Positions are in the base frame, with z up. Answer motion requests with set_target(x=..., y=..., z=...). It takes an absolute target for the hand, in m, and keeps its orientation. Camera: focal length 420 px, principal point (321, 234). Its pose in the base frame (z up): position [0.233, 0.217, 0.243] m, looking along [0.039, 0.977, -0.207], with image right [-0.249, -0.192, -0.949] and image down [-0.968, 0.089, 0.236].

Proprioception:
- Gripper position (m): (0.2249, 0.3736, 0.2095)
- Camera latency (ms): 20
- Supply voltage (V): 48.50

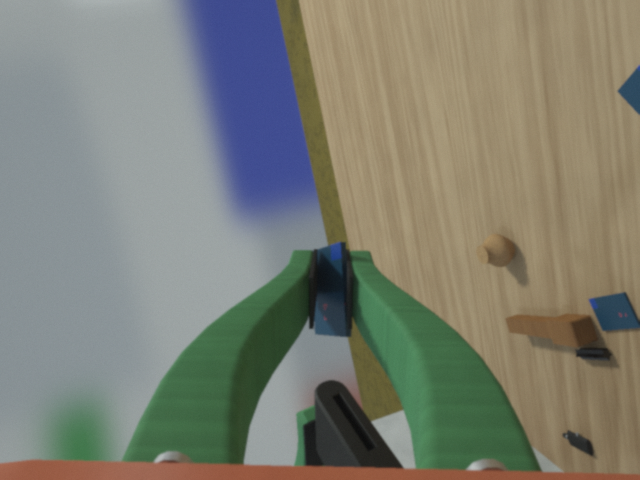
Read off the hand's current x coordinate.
0.2249 m
